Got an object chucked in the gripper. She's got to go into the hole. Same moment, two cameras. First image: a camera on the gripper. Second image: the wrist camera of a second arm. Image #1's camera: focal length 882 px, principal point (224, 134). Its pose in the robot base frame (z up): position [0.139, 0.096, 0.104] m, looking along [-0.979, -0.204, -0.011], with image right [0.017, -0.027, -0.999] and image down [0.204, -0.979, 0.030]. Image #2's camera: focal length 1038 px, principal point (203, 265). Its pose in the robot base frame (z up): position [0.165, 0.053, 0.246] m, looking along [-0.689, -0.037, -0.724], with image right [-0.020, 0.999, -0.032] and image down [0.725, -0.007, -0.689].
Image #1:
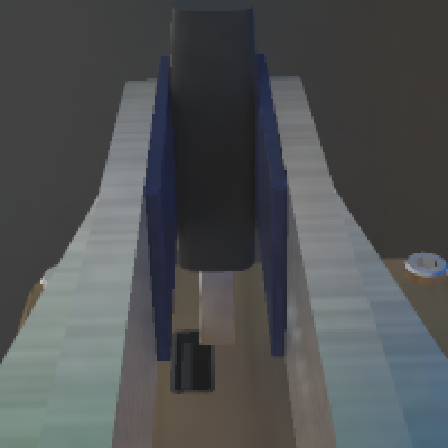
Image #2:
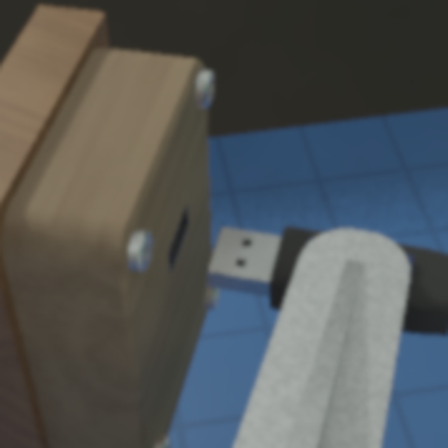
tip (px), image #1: (217, 317)
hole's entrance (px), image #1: (193, 359)
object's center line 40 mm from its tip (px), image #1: (213, 34)
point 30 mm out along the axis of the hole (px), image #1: (183, 165)
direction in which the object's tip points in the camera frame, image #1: [0.01, 0.91, 0.42]
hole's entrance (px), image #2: (178, 238)
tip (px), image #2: (214, 256)
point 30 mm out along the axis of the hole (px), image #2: (337, 262)
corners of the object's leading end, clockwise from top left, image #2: (221, 226), (221, 242), (207, 287), (206, 270)
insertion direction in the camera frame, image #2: [-0.97, -0.15, 0.19]
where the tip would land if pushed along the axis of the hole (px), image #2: (179, 250)
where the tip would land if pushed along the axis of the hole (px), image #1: (218, 358)
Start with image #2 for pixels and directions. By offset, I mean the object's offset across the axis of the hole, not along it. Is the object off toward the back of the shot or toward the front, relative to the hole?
Toward the back
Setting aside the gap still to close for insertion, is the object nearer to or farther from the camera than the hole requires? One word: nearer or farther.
farther
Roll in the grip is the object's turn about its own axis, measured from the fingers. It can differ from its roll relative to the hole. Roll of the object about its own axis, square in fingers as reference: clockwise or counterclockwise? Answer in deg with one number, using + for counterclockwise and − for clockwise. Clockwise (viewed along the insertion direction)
0
